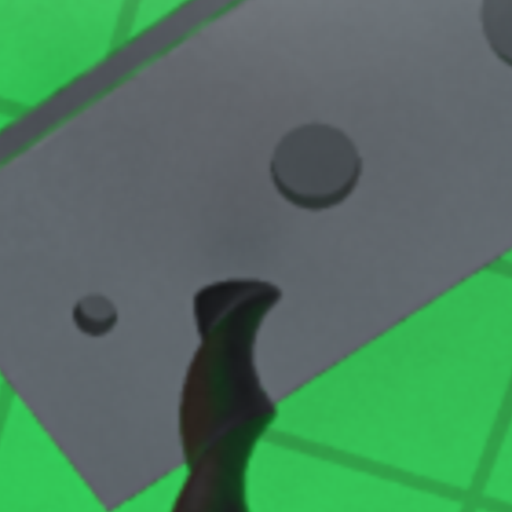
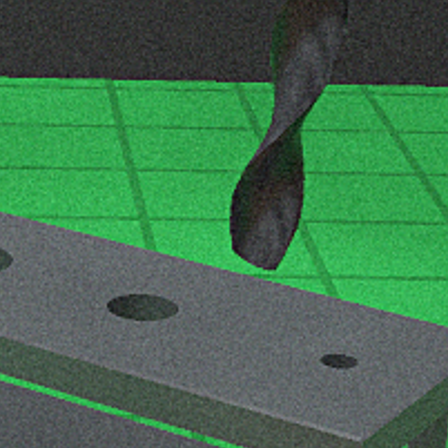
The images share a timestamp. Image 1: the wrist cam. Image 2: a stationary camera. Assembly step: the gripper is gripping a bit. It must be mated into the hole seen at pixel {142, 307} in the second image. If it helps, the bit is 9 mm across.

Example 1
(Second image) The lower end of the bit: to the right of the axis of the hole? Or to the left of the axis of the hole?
Right
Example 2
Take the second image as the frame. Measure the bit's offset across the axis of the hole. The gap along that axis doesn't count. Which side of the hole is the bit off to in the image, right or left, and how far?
Right, 13.7 mm
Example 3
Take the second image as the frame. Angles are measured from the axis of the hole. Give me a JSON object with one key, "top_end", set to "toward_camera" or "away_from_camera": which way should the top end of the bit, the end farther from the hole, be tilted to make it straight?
{"top_end": "toward_camera"}
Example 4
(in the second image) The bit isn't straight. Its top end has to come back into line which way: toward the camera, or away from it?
toward
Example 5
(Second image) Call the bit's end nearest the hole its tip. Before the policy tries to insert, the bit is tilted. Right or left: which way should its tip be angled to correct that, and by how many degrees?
Right, 9.9 degrees
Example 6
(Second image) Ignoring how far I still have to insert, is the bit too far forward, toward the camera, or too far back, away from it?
It's too far forward.
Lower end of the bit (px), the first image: [237, 297]
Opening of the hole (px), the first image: [315, 166]
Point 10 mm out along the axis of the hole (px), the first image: [317, 191]
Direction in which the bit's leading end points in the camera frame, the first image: [0.03, -0.41, 0.91]
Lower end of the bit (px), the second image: [253, 258]
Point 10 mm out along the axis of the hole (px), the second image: [146, 233]
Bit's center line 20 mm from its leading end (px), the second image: [291, 106]
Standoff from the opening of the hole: 8.3 mm
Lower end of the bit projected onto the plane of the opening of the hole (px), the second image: [249, 320]
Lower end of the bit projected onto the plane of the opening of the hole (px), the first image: [239, 272]
